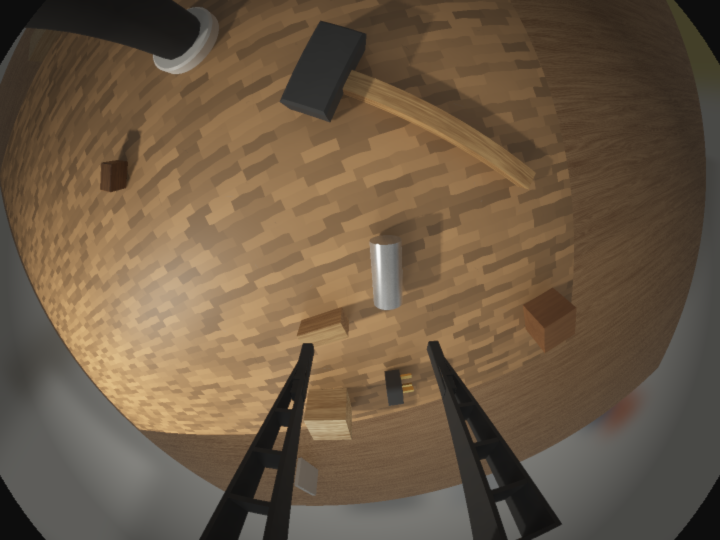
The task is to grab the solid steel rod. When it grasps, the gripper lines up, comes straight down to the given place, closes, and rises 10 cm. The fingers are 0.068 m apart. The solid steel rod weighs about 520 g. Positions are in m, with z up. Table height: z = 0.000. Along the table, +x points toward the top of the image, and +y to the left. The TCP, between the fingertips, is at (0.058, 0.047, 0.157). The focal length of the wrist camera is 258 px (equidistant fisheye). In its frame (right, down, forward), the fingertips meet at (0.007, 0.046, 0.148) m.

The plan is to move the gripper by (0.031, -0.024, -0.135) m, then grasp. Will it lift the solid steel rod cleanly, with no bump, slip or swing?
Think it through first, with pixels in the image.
Open fingertips: (355, 232) and (421, 233)
Their height above the table: 0.022 m
Way in: clear.
Between the pads: nothing. They close 0.006 m to the side of it.
Answer: No

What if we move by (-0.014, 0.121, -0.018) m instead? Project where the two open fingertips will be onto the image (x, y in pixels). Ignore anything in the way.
(177, 334) and (248, 341)

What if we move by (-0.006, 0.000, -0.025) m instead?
(319, 330) and (417, 328)

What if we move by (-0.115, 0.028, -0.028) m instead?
(302, 414) and (372, 415)

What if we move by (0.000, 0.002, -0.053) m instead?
(320, 301) and (408, 300)

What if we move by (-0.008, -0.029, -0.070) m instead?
(361, 300) and (439, 298)

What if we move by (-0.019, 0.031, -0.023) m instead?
(279, 345) and (373, 346)

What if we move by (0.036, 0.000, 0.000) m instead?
(308, 295) and (436, 293)

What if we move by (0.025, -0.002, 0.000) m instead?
(314, 312) and (437, 310)
